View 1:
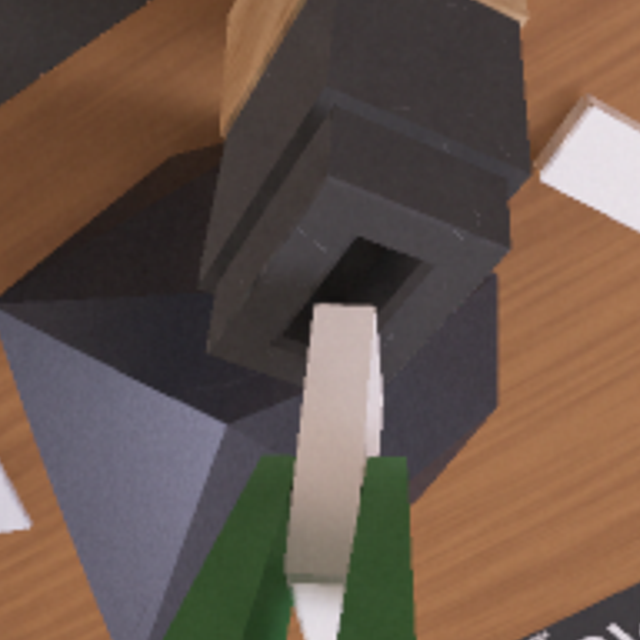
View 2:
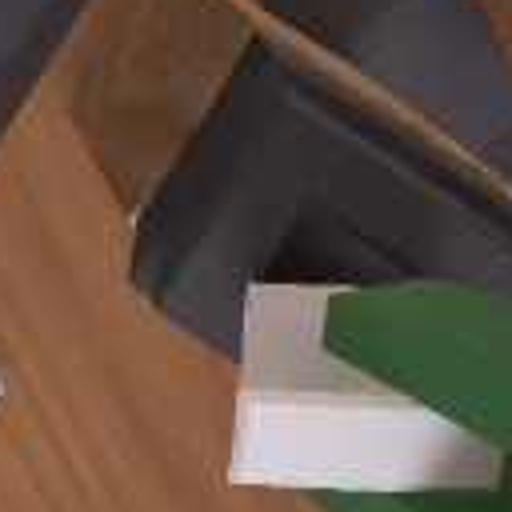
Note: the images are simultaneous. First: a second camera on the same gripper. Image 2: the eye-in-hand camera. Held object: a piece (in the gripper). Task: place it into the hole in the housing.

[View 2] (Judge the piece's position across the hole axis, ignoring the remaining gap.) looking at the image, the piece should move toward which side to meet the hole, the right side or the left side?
the right side
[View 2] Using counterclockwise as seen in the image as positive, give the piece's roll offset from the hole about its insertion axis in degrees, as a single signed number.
30
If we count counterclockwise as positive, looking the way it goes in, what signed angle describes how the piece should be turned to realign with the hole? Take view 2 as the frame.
-30°
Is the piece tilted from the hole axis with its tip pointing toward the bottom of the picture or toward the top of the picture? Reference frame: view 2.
Down
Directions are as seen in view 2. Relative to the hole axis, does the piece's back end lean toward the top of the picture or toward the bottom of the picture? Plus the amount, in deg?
2° up
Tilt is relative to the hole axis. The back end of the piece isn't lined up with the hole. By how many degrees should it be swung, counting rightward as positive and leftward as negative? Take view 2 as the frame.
+3°
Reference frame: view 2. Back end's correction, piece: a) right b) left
a
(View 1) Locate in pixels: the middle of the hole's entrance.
x=348, y=307
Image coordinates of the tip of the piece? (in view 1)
x=351, y=350
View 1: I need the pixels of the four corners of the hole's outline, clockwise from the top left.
x=356, y=242, x=422, y=267, x=341, y=364, x=280, y=343
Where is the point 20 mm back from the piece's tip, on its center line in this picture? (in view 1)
x=336, y=510
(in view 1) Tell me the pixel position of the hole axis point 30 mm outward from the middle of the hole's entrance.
x=332, y=543
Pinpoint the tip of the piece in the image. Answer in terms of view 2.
x=347, y=322
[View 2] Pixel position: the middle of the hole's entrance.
x=371, y=305
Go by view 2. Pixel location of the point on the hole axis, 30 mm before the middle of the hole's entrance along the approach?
x=422, y=424
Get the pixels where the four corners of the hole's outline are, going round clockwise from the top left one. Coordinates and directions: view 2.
x=308, y=209, x=480, y=324, x=428, y=398, x=258, y=285
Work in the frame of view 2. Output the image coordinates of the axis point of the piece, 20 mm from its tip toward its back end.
x=361, y=391
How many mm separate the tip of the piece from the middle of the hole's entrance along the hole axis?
4 mm
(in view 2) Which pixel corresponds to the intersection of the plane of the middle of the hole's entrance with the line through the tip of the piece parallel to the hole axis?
x=342, y=309
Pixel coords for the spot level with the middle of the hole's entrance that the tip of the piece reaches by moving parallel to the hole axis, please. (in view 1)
x=352, y=321
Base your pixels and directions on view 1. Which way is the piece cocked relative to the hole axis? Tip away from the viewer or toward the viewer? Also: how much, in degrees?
3° toward
